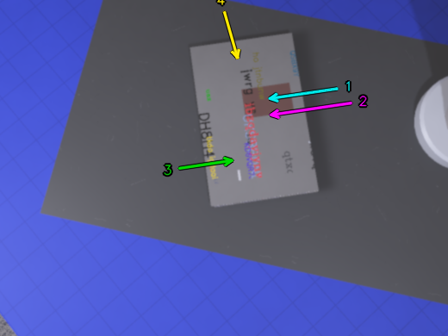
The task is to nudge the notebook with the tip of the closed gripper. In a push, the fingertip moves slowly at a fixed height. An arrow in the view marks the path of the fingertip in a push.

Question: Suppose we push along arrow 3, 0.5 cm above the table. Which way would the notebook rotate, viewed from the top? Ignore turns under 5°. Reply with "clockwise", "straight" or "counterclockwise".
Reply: counterclockwise
